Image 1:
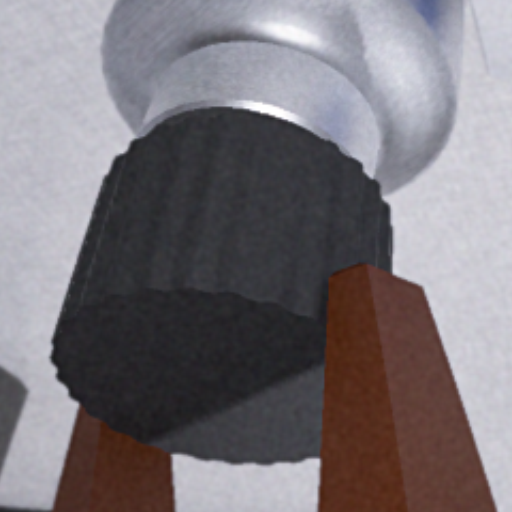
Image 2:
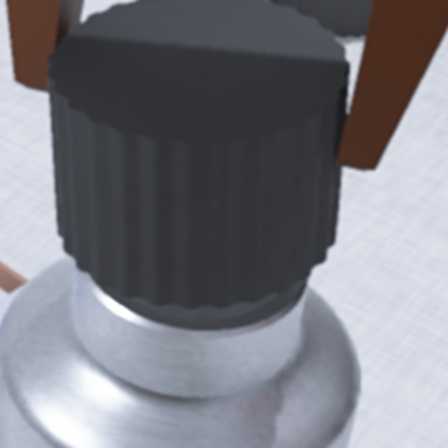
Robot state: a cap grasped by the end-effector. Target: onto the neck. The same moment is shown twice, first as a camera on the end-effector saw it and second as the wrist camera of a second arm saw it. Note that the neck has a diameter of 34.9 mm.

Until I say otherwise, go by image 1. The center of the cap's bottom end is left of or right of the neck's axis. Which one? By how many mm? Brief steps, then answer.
Leading end at (244,225), neck at (247,190)
Gap along the axis ≈ 5.9 mm
Pushed straight on, it lands at (253,192)
Its miss has a component of 6.9 px right
Scale that way ≈ 6.97 px/mm
Offset = 6.9 / 6.97 = 1.0 mm
So: Right, 1.0 mm

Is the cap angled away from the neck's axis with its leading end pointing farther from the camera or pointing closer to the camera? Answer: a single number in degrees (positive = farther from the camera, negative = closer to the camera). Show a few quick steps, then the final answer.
If it were straight, the cap would be seen about 54° from end-on
It's seen about 50° from end-on
Its back end leans 54 - 50 = 4° closer to the camera, so its leading end points farther from the camera
So: 4

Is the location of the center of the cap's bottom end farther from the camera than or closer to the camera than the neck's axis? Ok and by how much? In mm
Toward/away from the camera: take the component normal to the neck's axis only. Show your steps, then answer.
Image 1: leading end at (244,225), neck at (247,190)
Image 2: leading end at (196,219), neck at (193,254)
Let g be the gap along the axis, d the offset away from image 1's camera, and s the offset to the right in image 1
s ≈ 1.0 mm
In image 1 it looks 4.8 mm out along the axis: 0.79 g + 0.62 d = 4.8
In image 2 it looks -0.3 mm across the axis (right is positive): 0.91 d - 0.41 s = -0.3
Solving: g = 6.0 mm, d = 0.1 mm
So: Farther, 0.1 mm

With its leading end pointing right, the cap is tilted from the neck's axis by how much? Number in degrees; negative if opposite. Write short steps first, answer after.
Leading end at (244,225)
20 mm back along its center line: (223,344)
If it were straight, that would be at (211,348)
The difference has a component of 10.6 px right
At about 7.9 px/mm, that's 10.6 / 7.9 = 1.3 mm
Its back end leans asin(1.3 / 20) = 4° that way, so its leading end points left
So: -4
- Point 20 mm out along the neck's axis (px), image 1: (214,306)
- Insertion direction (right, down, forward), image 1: [0.22, -0.82, 0.53]
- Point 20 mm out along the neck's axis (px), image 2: (208,145)
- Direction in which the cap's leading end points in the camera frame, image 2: [0.02, 0.82, 0.57]
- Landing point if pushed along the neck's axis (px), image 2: (192,250)

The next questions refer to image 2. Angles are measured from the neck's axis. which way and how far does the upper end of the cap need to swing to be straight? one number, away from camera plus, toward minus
-2°

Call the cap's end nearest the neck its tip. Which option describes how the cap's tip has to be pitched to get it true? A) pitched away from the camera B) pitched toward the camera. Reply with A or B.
A
